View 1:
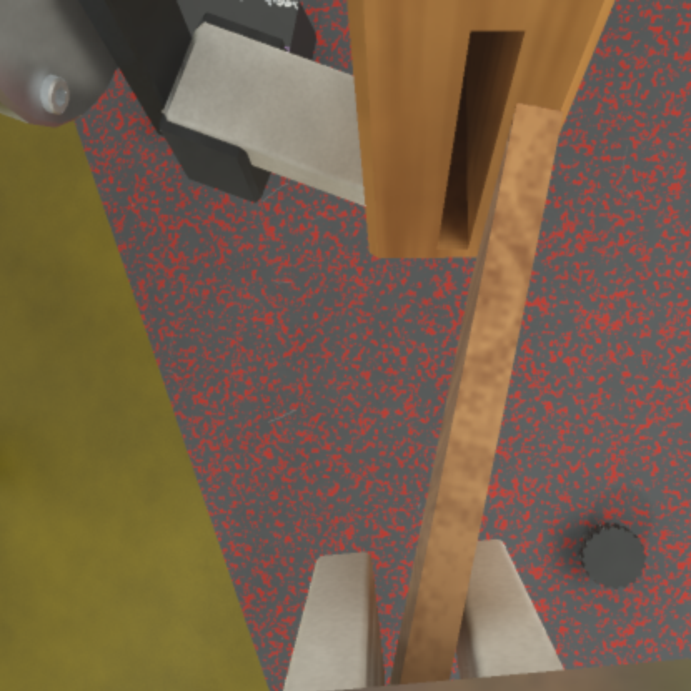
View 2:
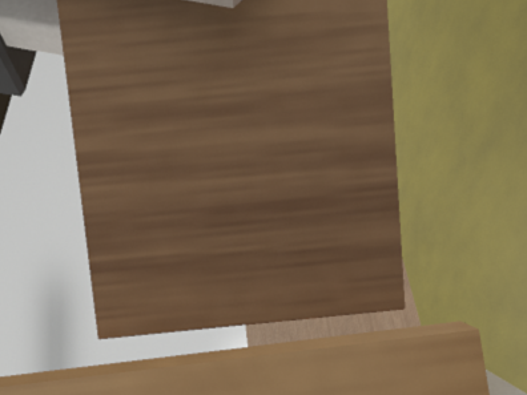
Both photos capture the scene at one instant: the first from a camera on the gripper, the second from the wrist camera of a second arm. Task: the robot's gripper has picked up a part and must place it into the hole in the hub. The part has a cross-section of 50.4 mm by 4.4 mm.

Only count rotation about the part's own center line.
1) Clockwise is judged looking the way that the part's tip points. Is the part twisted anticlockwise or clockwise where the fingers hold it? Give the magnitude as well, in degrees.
0°

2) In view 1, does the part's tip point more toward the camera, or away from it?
away
